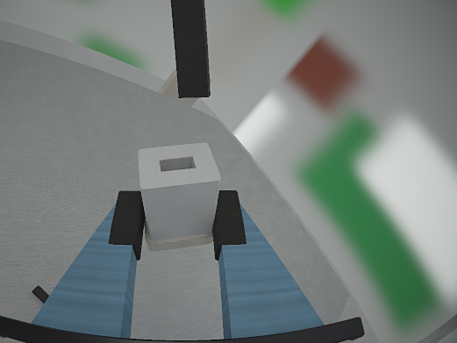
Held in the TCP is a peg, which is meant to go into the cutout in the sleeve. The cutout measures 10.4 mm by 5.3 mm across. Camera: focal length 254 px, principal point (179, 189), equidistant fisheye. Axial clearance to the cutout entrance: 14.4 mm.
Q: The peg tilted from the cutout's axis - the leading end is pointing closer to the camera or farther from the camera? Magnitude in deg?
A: Closer, 18°
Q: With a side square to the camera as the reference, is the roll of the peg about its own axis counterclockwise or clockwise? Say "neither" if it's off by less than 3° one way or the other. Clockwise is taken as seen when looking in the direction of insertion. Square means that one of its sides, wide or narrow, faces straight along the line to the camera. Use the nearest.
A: Clockwise
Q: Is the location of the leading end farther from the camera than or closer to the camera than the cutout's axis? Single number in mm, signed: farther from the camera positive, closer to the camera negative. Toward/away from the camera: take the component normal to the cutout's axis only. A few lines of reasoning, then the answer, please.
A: Leading end at (194, 96), cutout at (177, 163)
Gap along the axis ≈ 14.4 mm
Pushed straight in, it lands at (193, 133)
Its miss has a component of 29.9 px farther from the camera
Scale that way ≈ 1.88 px/mm
Offset = 29.9 / 1.88 = 15.9 mm
Answer: 15.9
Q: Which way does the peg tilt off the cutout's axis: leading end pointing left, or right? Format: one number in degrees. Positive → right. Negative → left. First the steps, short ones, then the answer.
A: Leading end at (194, 96)
20 mm back along its center line: (190, 34)
If it were straight, that would be at (196, 35)
The difference has a component of 5.4 px left
At about 3.45 px/mm, that's 5.4 / 3.45 = 1.6 mm
Its tail end leans asin(1.6 / 20) = 5° that way, so its leading end points right
Answer: 5
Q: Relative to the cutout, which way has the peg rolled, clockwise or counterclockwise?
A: Clockwise
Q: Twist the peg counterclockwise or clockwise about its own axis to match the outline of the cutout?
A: Counterclockwise
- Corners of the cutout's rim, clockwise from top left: (159, 159), (192, 156), (195, 167), (160, 171)
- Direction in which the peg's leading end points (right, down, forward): [0.07, 0.87, 0.48]
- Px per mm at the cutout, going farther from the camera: 2.2
